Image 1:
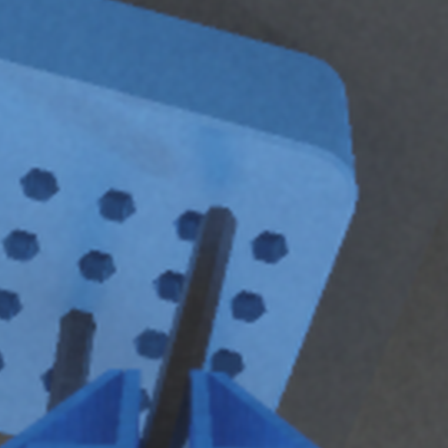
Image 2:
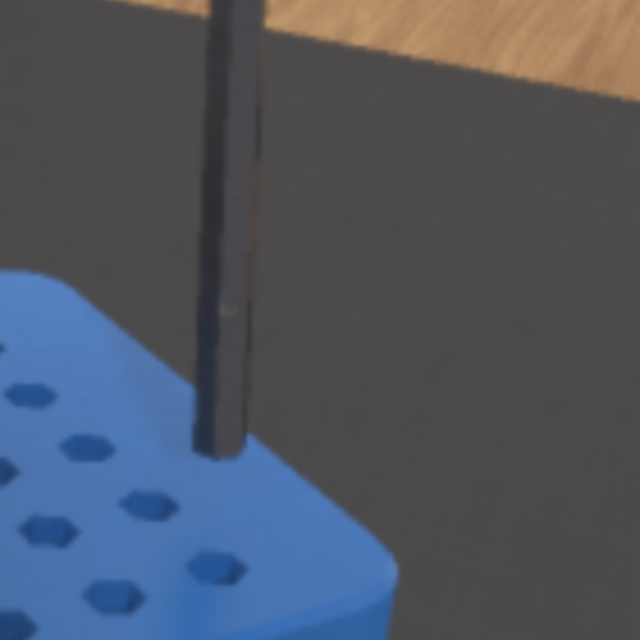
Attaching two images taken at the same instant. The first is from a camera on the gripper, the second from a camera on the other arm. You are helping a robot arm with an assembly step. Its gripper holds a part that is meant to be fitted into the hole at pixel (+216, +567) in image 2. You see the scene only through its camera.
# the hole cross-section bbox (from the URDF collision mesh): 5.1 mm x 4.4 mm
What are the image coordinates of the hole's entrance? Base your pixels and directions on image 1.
(269, 247)
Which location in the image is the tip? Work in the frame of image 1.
(219, 219)
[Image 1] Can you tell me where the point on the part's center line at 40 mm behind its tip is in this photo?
(171, 407)
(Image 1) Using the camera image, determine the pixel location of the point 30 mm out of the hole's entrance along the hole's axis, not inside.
(272, 389)
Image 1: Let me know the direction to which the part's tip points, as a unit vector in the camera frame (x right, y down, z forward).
[0.16, -0.39, 0.90]
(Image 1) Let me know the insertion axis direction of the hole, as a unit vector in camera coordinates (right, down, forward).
[0.06, -0.43, 0.90]
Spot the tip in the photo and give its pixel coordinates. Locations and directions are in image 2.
(219, 451)
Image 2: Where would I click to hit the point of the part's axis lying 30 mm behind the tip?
(234, 76)
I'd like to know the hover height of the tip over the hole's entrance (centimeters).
0.50 cm
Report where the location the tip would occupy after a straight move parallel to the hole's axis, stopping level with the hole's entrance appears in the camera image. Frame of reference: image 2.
(212, 504)
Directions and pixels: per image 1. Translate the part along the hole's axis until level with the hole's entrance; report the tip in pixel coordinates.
(220, 199)
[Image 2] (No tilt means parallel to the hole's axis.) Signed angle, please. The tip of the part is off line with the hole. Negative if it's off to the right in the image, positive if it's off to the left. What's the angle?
-4°
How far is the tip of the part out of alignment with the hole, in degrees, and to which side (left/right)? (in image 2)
4 degrees, right
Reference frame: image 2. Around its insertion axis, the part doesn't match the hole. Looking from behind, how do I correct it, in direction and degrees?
Clockwise by 15°
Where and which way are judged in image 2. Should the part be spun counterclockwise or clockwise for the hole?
Clockwise
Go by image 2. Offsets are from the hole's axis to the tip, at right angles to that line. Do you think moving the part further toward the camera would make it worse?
No
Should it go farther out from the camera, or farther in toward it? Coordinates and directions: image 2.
Farther in toward the camera, 9.0 mm.
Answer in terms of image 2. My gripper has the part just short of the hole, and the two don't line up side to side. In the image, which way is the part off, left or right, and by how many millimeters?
Left, 0.9 mm
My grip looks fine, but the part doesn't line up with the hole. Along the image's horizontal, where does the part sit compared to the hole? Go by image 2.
To the left of it.
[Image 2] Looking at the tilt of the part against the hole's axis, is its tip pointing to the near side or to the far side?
near side
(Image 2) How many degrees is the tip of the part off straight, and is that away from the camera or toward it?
5°, toward the camera
